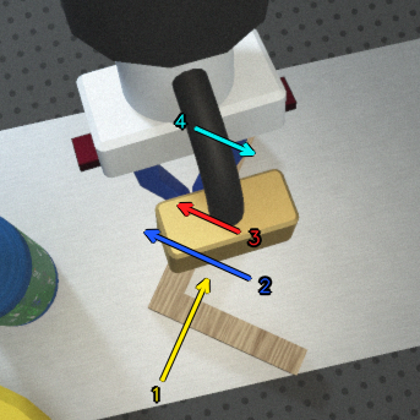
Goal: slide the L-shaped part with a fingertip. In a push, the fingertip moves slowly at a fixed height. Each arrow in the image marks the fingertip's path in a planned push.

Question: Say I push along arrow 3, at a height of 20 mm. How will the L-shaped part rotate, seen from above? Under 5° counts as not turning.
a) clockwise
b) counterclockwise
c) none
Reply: b
